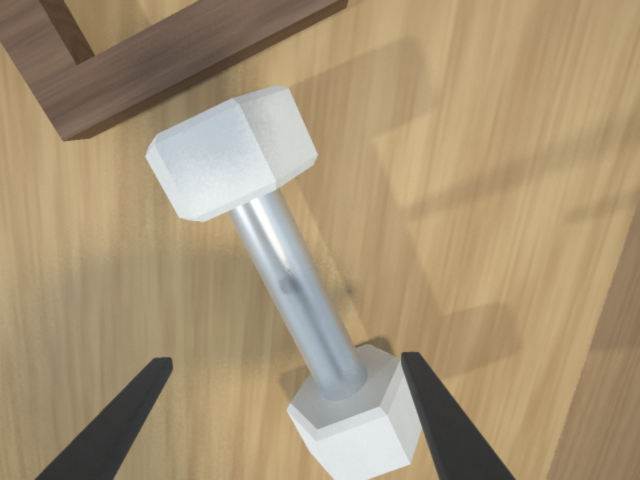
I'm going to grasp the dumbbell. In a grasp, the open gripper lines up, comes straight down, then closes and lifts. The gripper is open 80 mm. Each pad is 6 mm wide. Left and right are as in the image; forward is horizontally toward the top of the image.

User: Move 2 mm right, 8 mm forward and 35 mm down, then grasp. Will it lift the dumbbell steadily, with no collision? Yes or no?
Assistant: No
